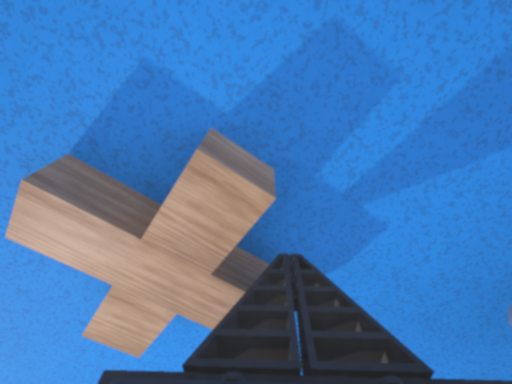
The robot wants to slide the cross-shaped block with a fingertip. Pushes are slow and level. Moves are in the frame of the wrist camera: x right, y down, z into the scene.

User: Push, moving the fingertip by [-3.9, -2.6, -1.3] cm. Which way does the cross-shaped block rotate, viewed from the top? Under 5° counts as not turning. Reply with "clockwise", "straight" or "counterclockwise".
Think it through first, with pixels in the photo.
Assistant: The push goes from [289, 259] to [185, 197].
In the photo, it goes mostly left.
The center of mass is at [169, 259]. Projected to the push's height, it's at [167, 264].
The push's line passes above the center of mass.
Pushing left, above the center of mass, turns it counterclockwise.
Answer: counterclockwise
